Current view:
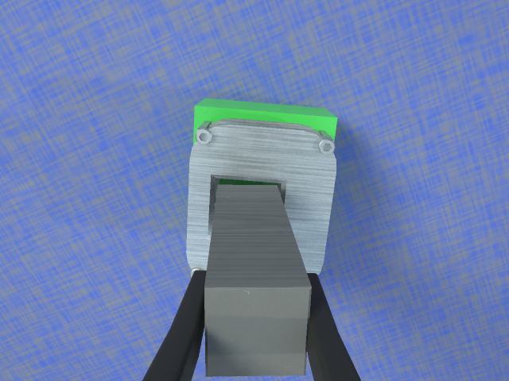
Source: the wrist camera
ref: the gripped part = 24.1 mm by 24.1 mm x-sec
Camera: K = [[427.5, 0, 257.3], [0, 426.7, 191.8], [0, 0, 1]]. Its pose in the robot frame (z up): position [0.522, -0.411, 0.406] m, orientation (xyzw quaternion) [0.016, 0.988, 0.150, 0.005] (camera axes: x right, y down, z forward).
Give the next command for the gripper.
Swing the gripped part's back end 3 degrees left, pivoting on its leading end. Roll it 3 degrees clockwise, as seen from its back end. Then push it straight in.

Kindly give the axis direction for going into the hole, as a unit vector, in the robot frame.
[0.00, 0.00, -1.00]

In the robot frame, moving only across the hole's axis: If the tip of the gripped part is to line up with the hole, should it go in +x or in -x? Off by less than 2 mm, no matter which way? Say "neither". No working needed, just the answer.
neither

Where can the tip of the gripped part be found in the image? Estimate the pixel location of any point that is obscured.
(247, 212)

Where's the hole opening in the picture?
(246, 212)

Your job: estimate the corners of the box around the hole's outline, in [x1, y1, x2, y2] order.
[212, 179, 281, 245]

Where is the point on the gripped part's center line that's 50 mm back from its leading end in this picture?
(251, 268)

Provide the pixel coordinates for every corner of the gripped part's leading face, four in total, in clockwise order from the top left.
(219, 185), (275, 186), (273, 237), (219, 237)

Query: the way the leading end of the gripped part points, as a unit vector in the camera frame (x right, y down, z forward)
[-0.05, -0.30, 0.95]

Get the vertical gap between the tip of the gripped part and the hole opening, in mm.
2 mm

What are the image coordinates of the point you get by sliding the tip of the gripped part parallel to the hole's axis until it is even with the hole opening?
(247, 210)
